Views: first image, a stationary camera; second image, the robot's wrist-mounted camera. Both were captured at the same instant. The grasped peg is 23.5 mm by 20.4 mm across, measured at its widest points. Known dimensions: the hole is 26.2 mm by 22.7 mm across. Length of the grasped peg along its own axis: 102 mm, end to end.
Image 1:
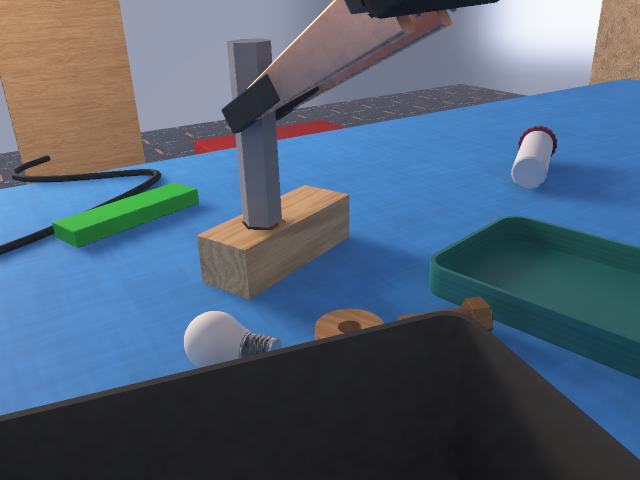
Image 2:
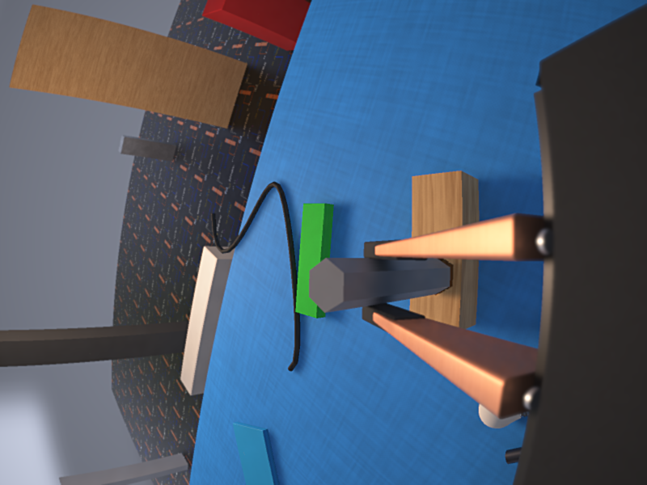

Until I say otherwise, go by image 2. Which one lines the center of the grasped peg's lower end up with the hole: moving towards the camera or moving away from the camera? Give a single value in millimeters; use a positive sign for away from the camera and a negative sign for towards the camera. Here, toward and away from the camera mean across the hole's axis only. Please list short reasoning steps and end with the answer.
Image 2: leading end at (435, 276), hole at (436, 274)
Image 1: leading end at (262, 220), hole at (263, 221)
Let g be the gap along the axis, d the offset away from image 2's camera, and s the offset downward in image 2
s ≈ 0.8 mm
In image 2 it looks 0.7 mm out along the axis: 0.46 g + 0.89 d = 0.7
In image 1 it looks 1.0 mm out along the axis: 0.93 g + 0.22 d - 0.31 s = 1.0
Solving: g = 1.3 mm, d = 0.1 mm
Final answer: -0.1
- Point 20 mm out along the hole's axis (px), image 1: (261, 190)
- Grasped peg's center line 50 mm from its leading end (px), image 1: (256, 137)
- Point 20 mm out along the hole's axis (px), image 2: (421, 276)
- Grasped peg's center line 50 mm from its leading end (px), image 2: (393, 280)
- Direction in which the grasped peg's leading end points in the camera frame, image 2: [0.70, 0.03, 0.72]
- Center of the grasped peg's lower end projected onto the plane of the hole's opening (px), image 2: (436, 276)
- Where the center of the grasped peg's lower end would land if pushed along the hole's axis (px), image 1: (262, 222)
